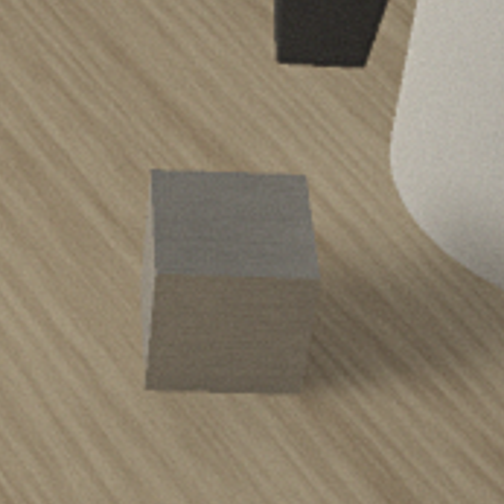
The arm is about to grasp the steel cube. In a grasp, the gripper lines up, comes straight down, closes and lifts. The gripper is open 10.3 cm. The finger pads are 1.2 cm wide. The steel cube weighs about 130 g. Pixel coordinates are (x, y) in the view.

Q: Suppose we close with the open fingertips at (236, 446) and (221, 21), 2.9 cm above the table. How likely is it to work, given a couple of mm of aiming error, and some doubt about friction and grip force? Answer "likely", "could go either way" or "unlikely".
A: unlikely
